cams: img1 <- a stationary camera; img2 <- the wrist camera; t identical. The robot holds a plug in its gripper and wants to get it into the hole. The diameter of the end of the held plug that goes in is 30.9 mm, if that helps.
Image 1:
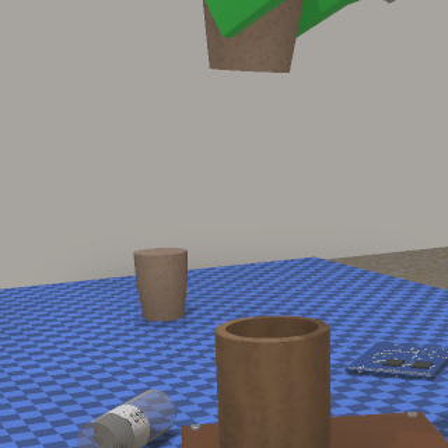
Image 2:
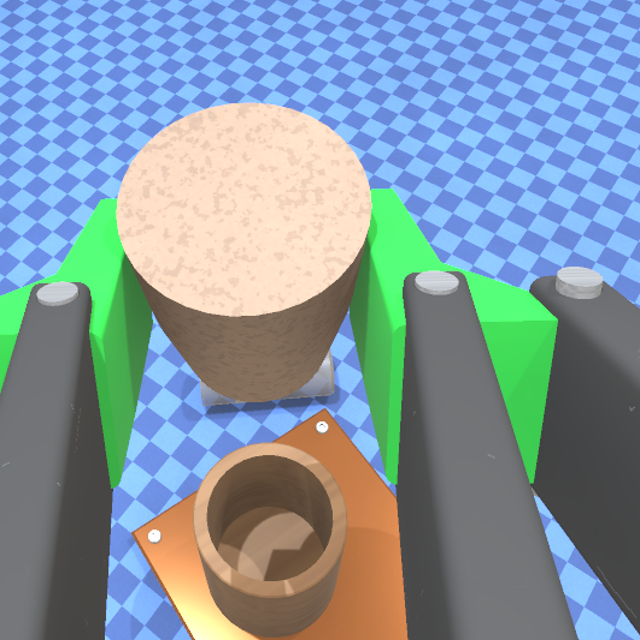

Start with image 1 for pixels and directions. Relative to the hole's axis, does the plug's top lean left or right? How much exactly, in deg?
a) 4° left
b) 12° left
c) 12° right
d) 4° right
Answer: d
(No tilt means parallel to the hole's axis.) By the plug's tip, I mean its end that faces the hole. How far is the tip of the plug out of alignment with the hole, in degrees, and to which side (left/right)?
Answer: 4 degrees, left
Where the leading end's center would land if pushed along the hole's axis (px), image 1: (257, 327)
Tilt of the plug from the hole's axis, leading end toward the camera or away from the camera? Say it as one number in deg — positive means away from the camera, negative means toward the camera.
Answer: 4
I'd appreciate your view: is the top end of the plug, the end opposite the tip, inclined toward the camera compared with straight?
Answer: Yes
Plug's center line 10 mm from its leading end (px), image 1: (251, 37)
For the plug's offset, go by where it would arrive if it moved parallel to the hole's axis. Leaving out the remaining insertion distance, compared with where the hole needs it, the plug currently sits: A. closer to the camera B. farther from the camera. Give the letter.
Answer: B
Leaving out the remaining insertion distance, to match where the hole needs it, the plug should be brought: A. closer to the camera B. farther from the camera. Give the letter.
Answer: A
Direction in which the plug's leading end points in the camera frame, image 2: [0.09, 0.51, 0.85]
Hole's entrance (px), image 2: (269, 515)
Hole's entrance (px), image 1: (272, 327)
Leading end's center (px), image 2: (255, 331)
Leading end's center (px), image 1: (249, 70)
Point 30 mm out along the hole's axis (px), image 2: (268, 471)
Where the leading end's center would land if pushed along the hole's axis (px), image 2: (262, 496)
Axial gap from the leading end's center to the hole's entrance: 82.9 mm
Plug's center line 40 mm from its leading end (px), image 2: (242, 204)
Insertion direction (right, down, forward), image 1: [0.03, 0.97, 0.23]
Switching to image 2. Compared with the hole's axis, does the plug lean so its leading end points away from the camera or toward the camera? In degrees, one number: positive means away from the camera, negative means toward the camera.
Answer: 6
